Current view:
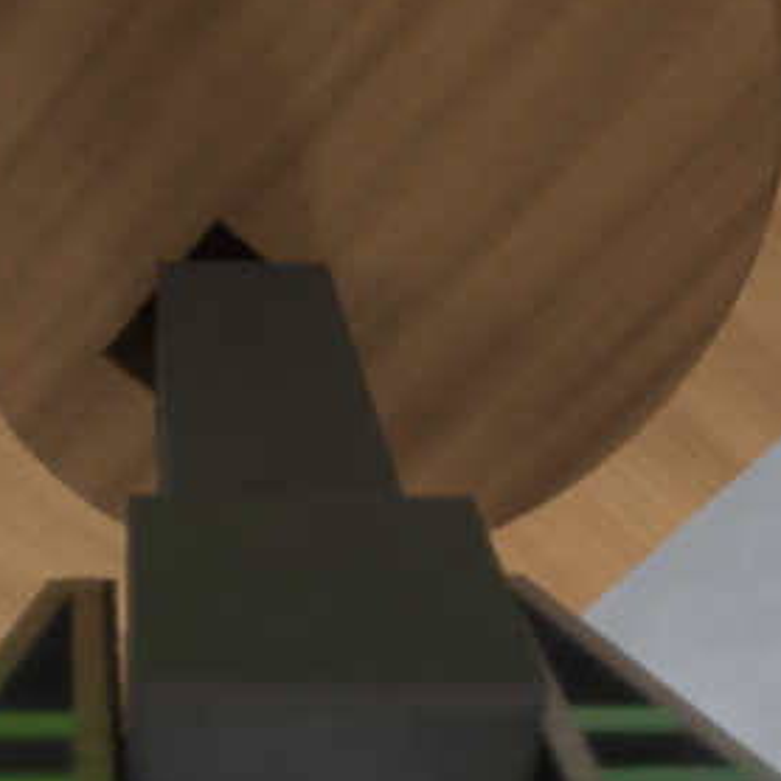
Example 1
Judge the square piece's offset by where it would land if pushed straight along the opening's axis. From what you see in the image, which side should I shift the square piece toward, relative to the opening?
The left
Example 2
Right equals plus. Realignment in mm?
-1 mm
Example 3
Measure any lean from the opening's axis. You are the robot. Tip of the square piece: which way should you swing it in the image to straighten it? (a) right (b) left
b
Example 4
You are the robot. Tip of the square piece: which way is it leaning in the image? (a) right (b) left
a
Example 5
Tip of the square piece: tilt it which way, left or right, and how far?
3° to the left
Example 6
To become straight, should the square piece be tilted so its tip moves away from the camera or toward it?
It should be tilted so its tip moves toward the camera.
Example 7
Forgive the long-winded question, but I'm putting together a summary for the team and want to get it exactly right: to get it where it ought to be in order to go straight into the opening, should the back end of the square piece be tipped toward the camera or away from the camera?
Away
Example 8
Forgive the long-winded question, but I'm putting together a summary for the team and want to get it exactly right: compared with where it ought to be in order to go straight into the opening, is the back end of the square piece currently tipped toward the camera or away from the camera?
Toward
